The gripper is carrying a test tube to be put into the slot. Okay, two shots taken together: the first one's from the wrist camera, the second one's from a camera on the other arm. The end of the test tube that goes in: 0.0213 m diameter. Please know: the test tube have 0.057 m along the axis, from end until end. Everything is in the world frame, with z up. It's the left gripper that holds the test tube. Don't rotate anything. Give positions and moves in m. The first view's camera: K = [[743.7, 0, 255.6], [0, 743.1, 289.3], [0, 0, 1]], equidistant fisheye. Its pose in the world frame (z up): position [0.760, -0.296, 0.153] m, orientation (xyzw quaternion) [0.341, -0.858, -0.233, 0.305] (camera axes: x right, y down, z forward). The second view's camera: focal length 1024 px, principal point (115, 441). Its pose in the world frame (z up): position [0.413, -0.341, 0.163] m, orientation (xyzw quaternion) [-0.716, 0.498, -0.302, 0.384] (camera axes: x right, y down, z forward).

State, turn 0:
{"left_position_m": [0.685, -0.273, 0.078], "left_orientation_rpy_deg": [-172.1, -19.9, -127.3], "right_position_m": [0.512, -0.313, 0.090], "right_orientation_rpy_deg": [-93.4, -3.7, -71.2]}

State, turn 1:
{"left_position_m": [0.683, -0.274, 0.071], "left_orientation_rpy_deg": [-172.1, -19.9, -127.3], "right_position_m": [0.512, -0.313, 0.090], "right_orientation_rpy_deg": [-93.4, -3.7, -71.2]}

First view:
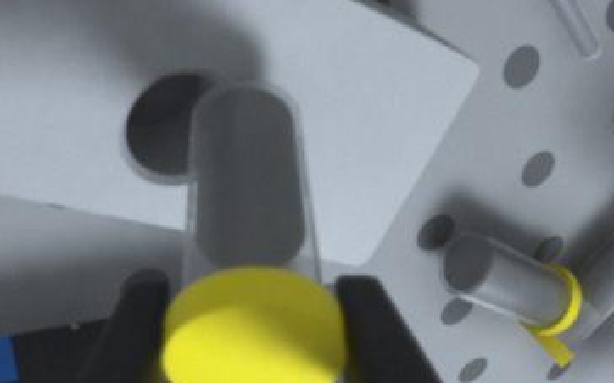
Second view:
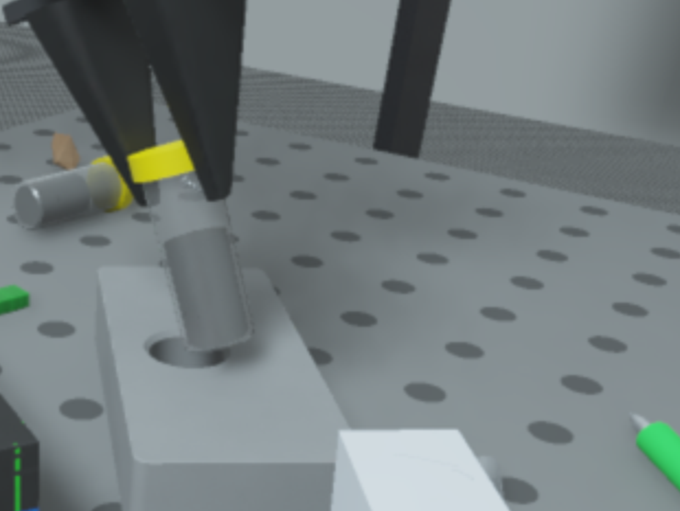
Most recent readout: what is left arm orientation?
[-172.1, -19.9, -127.3]
